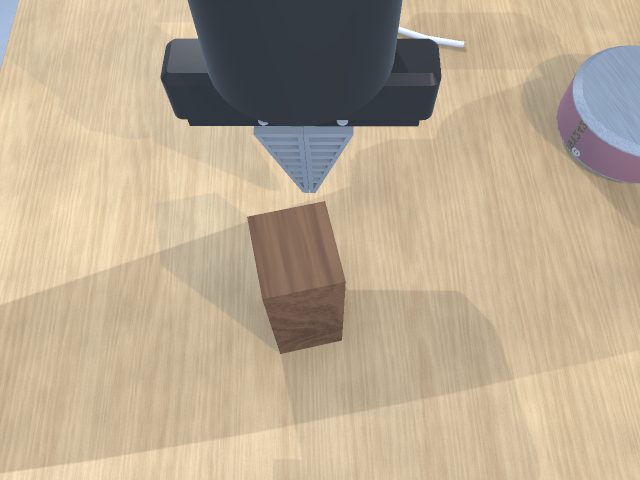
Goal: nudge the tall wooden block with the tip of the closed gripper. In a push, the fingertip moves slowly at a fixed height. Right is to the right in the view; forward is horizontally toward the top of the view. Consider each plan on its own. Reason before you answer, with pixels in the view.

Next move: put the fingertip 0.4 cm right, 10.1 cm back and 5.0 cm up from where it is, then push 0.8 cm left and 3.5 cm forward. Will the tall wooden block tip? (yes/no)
Center of mass: (300, 286)
Path: (313, 342) to (295, 261)
The push is 8.0 cm up, and the edge of the base is 1.9 cm past the center of mass.
Tipping takes table friction over about 0.2, and most tables have more.
Answer: yes

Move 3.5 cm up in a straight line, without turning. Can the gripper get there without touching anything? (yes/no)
Path of the gripper's tip: (309, 189) to (307, 153)
Height above the table: 3.1 cm to 6.6 cm
Nothing is in the way.
Answer: yes

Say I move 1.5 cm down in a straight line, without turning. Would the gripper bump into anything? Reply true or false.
Path of the gripper's tip: (309, 189) to (310, 202)
Height above the table: 3.1 cm to 1.6 cm
Nothing is in the way.
Answer: false
